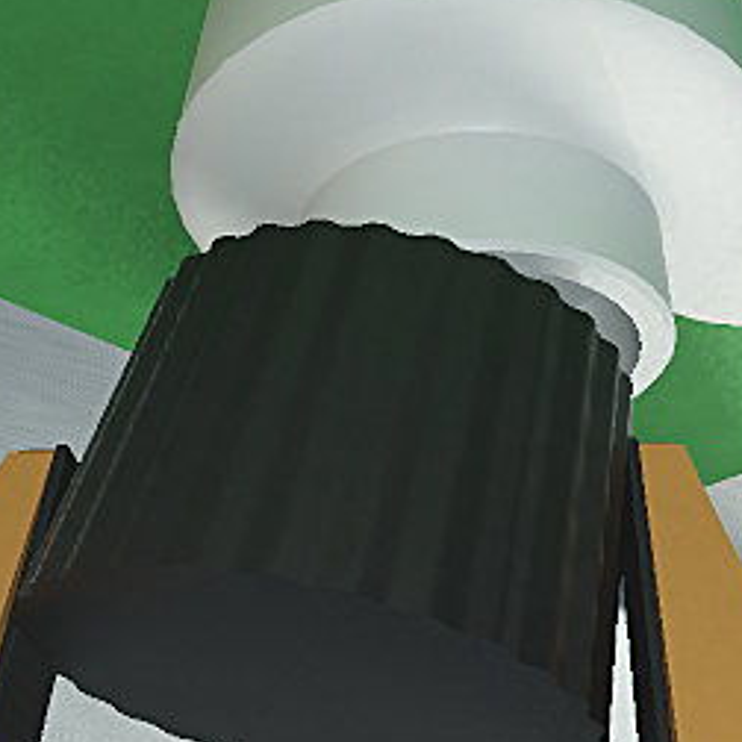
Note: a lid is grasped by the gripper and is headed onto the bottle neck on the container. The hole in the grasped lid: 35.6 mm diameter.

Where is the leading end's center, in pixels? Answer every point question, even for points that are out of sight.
(392, 375)
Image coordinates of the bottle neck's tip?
(481, 356)
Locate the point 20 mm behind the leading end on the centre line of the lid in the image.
(324, 633)
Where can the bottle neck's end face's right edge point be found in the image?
(666, 357)
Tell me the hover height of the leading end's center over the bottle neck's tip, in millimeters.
4.8 mm
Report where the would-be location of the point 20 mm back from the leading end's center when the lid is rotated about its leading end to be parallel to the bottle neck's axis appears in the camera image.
(377, 643)
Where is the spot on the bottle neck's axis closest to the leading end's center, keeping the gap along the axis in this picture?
(482, 407)
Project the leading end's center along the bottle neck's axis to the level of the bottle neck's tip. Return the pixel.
(395, 322)
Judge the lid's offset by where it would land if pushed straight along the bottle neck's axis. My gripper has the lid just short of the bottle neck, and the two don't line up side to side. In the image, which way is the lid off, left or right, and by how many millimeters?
Left, 7.6 mm
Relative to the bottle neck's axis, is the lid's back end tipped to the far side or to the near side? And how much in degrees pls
near side, 3°
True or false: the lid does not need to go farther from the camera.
False
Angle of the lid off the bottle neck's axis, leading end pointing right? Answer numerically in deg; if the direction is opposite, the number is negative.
+10
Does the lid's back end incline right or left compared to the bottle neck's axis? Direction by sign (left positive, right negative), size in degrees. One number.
+10
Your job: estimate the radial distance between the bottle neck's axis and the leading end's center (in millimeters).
9.5 mm
